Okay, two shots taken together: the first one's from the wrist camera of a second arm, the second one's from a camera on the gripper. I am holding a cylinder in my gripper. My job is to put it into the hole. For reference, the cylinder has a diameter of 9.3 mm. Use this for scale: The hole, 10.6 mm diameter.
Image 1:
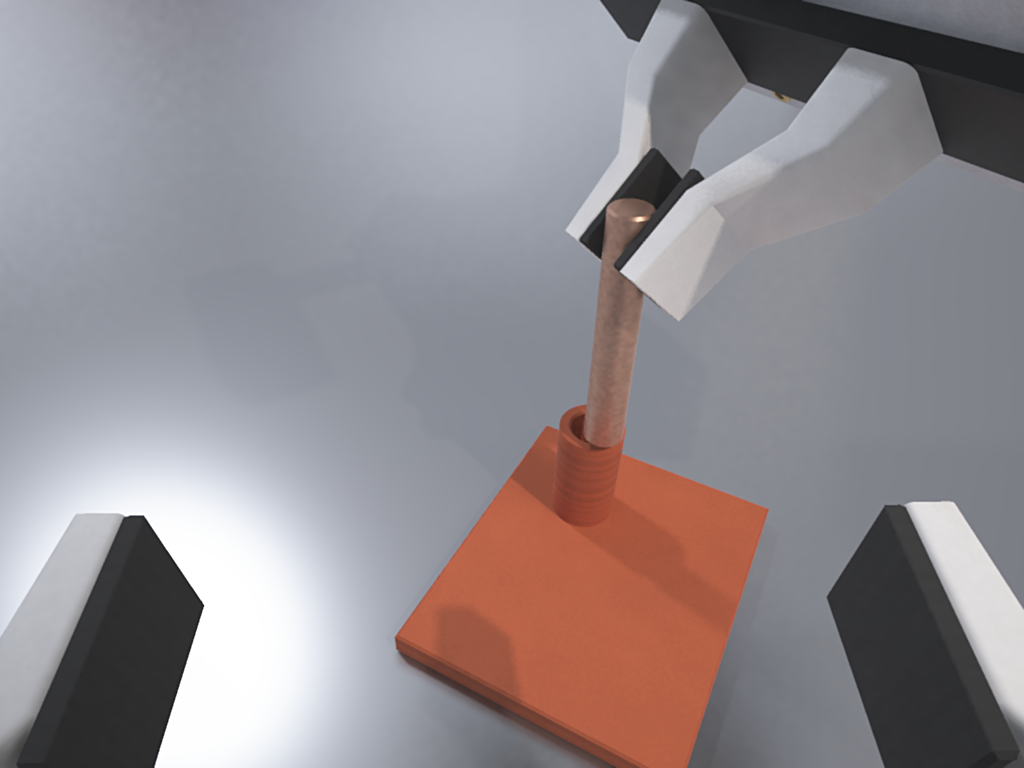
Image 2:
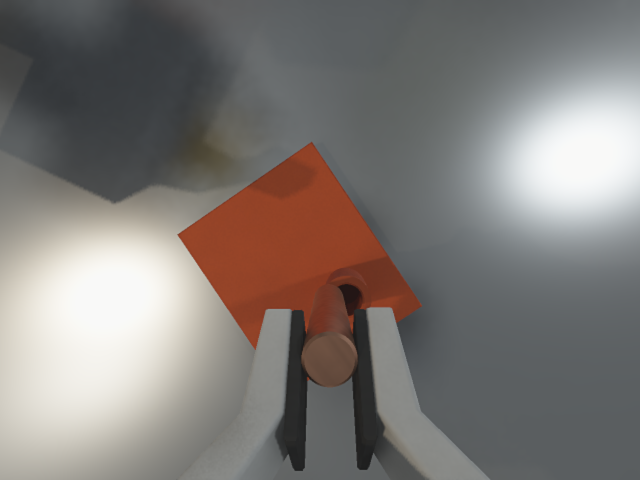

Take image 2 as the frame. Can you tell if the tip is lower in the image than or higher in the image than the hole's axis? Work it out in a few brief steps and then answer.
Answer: Tip at (328, 298), hole at (346, 300)
Gap along the axis ≈ 2.5 mm
Pushed straight in, it lands at (328, 297)
Its miss has a component of 3.3 px toward the top of the picture
Scale that way ≈ 3.05 px/mm
Offset = 3.3 / 3.05 = 1.1 mm
Answer: higher
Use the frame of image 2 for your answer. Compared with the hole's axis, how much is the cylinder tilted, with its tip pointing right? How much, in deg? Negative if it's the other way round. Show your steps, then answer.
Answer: Tip at (328, 298)
50 mm back along its center line: (329, 346)
If it were straight, that would be at (319, 346)
The difference has a component of 9.5 px right
At about 5.46 px/mm, that's 9.5 / 5.46 = 1.7 mm
Its back end leans asin(1.7 / 50) = 2° that way, so its tip points left
Answer: -2
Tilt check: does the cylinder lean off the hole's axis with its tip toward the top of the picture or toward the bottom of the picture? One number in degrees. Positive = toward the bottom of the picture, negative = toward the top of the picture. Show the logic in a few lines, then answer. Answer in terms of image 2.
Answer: Tip at (328, 298)
50 mm back along its center line: (329, 346)
If it were straight, that would be at (319, 346)
The difference has a component of 0.1 px toward the bottom of the picture
At about 5.42 px/mm, that's 0.1 / 5.42 = 0.0 mm
Its back end leans asin(0.0 / 50) = 0° that way
Answer: 0
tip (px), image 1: (603, 435)
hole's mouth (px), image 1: (592, 426)
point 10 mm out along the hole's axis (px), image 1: (596, 395)
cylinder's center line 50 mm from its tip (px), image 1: (627, 242)
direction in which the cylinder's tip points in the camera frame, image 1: [-0.01, 0.78, 0.62]
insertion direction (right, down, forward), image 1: [-0.03, 0.76, 0.64]
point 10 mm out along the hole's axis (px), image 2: (347, 306)
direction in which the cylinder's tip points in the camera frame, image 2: [0.00, -0.03, 1.00]
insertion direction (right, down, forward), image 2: [0.04, -0.03, 1.00]
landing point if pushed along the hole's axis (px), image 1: (601, 442)
